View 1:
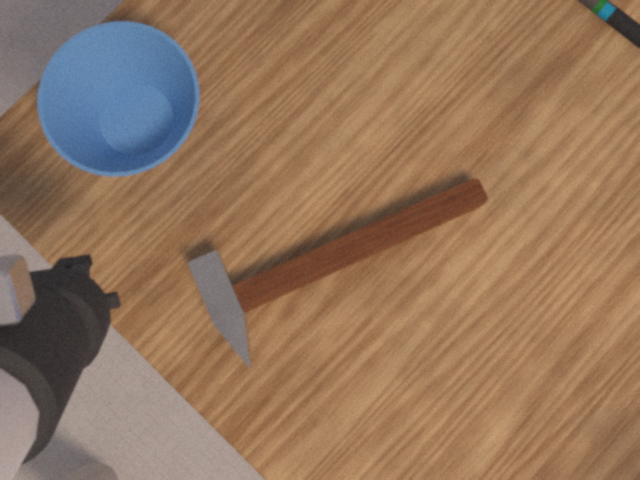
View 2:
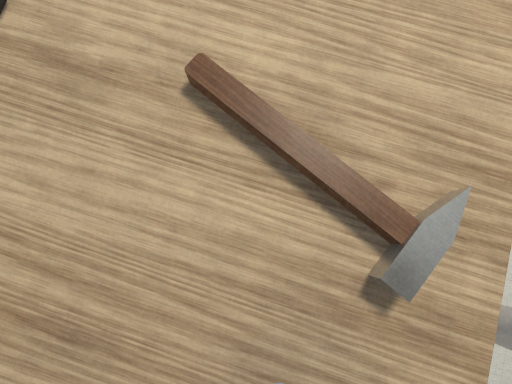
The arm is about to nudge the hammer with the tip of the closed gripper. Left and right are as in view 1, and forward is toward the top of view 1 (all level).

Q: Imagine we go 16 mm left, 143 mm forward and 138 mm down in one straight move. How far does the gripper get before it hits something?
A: About 106 mm
